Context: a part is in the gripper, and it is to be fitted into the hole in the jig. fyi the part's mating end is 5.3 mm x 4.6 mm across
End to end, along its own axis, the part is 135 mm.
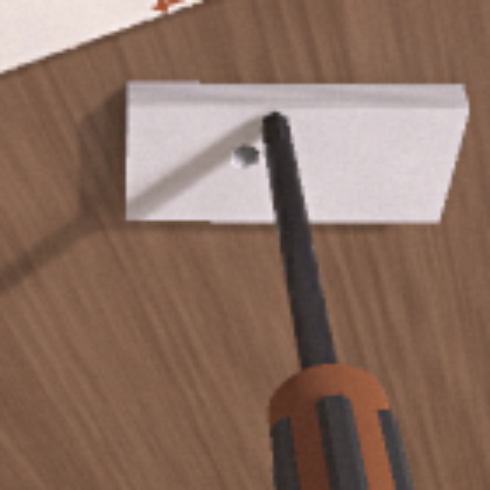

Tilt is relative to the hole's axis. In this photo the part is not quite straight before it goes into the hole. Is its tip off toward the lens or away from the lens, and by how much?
Away from the lens, 7.1°
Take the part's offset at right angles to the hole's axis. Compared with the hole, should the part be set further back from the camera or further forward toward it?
Further back
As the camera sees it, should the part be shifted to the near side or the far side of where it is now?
the far side
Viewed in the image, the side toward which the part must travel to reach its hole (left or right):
Left
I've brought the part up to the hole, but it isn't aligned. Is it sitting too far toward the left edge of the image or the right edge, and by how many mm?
The right edge, 6.0 mm
